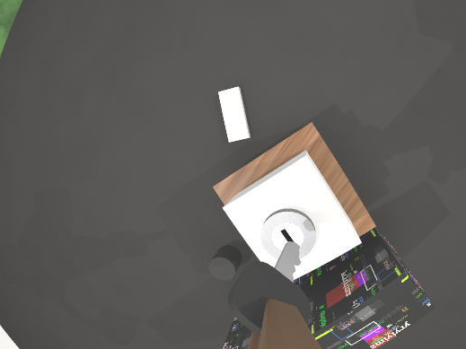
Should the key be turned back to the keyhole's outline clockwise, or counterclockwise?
clockwise

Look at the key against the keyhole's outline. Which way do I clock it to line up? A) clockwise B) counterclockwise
A

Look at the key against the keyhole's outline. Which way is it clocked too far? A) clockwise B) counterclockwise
B

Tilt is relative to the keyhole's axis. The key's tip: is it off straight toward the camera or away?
Toward, by 5°.

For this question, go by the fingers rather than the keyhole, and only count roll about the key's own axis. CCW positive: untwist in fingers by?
+19°

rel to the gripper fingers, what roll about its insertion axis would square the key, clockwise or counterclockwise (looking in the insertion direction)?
counterclockwise

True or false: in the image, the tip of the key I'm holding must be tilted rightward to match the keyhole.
False

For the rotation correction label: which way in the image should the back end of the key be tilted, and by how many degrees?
Right, 8°

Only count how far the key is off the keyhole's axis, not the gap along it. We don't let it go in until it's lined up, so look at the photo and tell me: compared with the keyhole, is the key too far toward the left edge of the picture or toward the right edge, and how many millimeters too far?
Toward the right edge, 4.2 mm

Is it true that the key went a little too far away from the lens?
No
